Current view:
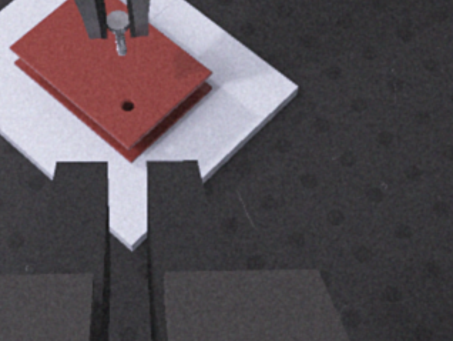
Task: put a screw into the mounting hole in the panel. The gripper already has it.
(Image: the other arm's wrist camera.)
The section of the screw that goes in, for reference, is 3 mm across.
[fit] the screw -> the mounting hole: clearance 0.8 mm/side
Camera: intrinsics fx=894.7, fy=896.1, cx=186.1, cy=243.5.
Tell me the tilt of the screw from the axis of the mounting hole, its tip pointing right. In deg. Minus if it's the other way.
0

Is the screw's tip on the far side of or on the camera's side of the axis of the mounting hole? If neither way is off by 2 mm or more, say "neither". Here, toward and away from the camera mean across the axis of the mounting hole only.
neither
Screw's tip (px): (122, 52)
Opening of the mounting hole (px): (128, 105)
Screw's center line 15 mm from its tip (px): (118, 22)
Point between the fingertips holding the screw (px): (119, 29)
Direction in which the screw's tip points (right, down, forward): [0.02, 0.40, 0.92]
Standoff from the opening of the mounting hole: 31 mm
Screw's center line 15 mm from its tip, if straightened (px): (118, 22)
